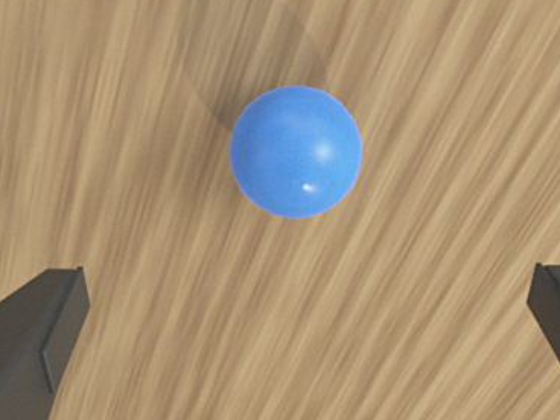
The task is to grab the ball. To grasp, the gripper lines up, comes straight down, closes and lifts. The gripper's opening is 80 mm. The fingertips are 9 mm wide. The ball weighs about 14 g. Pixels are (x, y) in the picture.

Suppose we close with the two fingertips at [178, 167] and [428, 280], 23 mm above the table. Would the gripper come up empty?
Yes.
